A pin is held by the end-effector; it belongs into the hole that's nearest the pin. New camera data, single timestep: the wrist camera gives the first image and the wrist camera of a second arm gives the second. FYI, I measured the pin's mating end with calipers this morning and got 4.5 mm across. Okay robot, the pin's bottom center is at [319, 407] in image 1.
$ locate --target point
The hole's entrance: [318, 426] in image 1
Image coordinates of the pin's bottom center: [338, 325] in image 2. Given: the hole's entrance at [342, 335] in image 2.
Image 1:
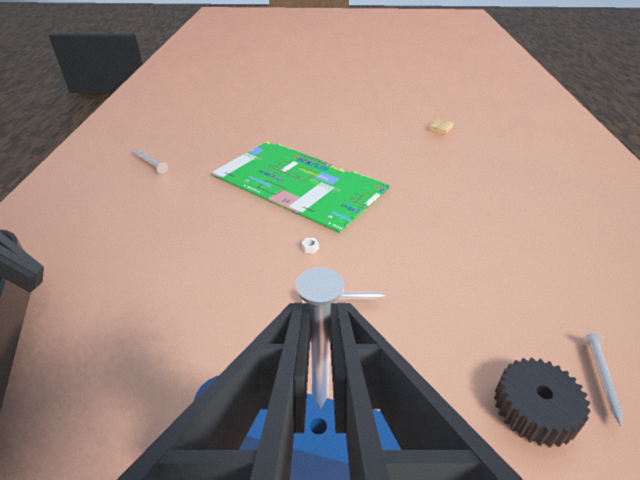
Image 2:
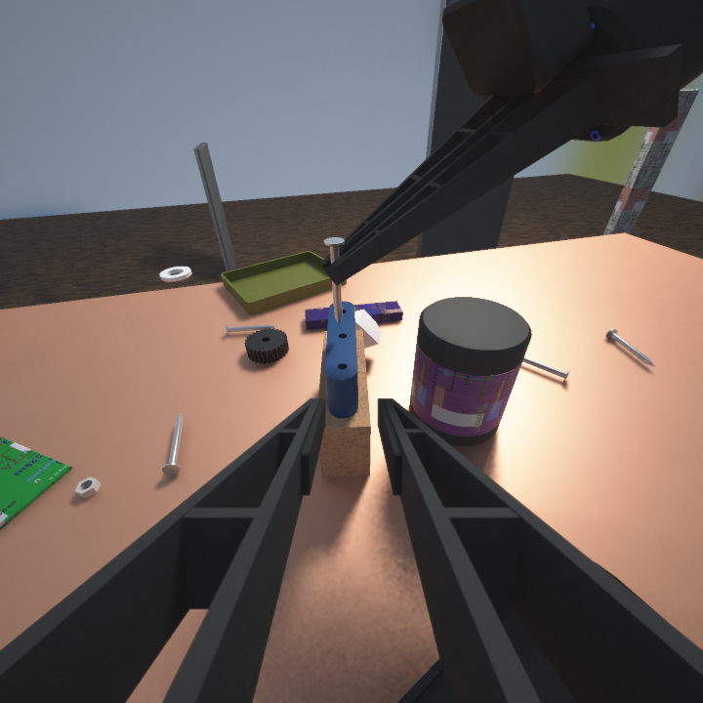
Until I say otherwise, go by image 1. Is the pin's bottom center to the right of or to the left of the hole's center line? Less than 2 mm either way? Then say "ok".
ok
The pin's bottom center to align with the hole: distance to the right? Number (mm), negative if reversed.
0
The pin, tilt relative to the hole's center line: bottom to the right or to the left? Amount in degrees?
0 degrees
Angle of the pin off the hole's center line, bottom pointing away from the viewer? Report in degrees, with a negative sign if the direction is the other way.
0
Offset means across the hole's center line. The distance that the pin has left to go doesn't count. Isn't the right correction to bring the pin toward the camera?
Yes
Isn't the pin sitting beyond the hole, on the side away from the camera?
Yes
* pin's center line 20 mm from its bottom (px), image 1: [319, 363]
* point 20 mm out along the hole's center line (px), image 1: [318, 385]
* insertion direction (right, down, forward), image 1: [0.00, 0.77, 0.64]
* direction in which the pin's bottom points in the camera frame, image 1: [0.00, 0.77, 0.64]
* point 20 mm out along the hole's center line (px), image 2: [341, 304]
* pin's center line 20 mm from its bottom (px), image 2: [337, 293]
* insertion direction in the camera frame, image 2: [0.03, 0.80, 0.60]
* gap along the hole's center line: 7 mm
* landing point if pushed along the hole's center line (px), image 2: [339, 335]
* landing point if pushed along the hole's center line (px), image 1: [319, 420]
